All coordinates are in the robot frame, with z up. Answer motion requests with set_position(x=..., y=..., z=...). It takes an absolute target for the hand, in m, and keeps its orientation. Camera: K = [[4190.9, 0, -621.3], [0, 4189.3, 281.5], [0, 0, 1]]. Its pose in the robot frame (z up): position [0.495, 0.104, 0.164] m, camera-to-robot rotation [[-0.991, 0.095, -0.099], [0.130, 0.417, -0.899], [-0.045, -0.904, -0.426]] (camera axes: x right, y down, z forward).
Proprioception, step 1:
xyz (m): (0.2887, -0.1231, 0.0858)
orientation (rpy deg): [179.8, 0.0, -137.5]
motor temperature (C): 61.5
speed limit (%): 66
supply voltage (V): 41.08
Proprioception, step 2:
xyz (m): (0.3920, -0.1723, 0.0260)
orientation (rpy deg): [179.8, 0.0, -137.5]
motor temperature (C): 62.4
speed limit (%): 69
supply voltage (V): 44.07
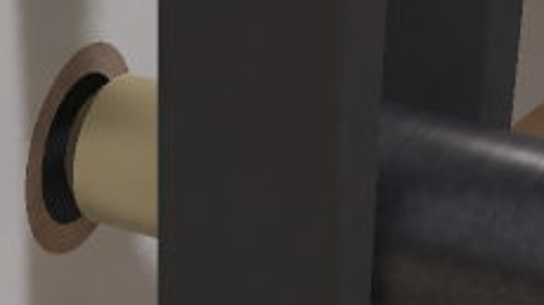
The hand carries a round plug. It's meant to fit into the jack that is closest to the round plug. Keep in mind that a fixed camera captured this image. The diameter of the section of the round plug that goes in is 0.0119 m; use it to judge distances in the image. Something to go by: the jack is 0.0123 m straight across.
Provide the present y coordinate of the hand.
-0.1723
